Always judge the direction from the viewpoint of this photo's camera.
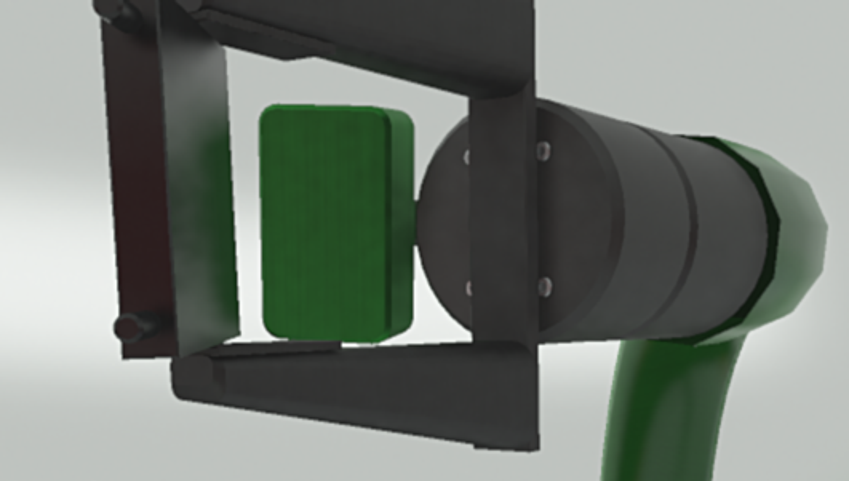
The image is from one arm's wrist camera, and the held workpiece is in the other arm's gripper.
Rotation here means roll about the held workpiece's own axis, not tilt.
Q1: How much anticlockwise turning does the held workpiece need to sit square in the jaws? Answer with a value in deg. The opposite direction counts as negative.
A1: -1
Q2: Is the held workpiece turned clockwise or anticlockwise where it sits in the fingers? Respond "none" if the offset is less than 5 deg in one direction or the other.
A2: none
